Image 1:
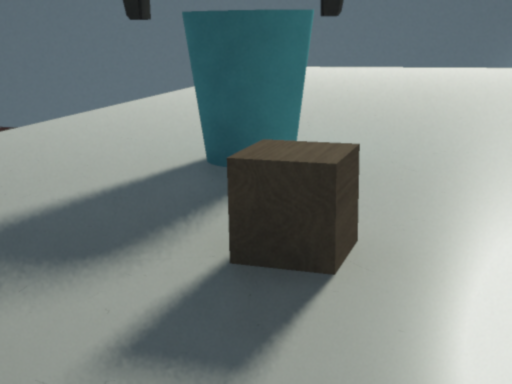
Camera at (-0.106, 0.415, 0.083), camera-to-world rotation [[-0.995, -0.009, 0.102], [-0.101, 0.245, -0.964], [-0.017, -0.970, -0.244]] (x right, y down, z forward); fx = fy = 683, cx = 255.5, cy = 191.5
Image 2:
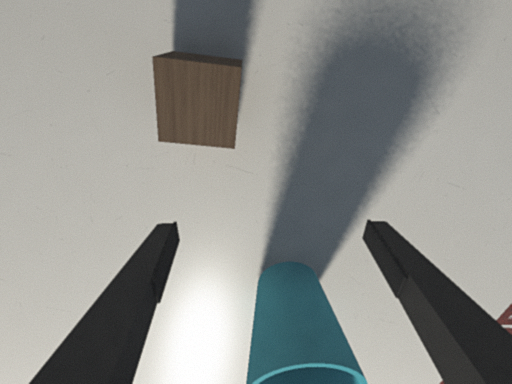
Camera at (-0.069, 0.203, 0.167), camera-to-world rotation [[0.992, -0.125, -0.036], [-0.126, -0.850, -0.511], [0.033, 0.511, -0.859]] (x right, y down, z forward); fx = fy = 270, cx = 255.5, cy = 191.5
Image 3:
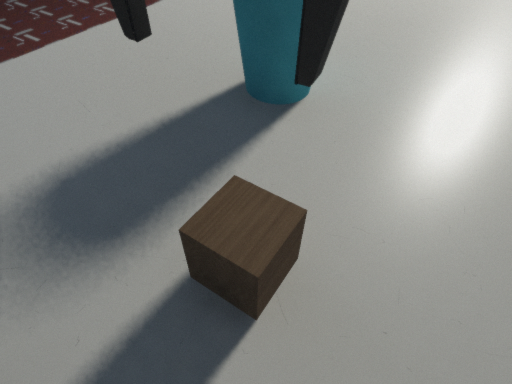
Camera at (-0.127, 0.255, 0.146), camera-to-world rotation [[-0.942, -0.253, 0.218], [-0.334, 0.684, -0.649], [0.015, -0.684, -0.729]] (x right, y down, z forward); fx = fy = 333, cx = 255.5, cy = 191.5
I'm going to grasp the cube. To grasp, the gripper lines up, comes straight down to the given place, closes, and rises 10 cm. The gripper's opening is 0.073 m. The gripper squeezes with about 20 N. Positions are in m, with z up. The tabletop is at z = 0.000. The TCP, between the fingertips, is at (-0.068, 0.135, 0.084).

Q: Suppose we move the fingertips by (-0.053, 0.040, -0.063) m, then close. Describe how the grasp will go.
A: A finger hits the cube on the way in.

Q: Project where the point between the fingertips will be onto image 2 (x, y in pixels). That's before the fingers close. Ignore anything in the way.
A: (154, 106)

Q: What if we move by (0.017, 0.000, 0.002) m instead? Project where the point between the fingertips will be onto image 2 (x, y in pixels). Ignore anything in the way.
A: (316, 228)

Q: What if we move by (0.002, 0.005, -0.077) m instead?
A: (265, 145)

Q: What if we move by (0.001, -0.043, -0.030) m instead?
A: (276, 254)

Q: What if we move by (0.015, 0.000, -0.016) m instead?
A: (302, 202)
